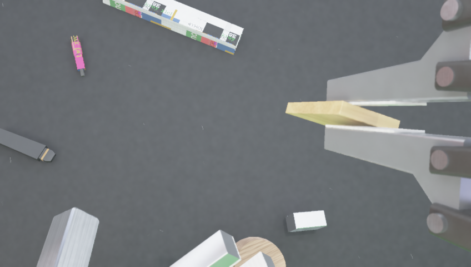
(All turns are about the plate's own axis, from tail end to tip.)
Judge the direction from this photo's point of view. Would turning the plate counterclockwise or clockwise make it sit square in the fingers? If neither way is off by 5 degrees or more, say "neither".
counterclockwise

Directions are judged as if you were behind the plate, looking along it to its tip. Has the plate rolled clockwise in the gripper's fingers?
yes

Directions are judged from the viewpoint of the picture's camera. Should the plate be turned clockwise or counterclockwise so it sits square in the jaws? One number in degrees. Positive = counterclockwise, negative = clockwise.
+14.3
